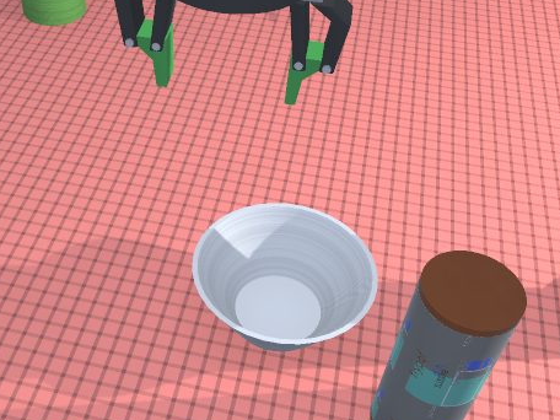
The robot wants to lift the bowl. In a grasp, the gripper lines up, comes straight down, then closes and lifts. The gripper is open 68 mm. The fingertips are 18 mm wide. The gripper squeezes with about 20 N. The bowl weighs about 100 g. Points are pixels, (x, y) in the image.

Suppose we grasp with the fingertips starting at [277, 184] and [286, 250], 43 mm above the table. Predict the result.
It swings in the fingers, since they grip too far from its center of mass.
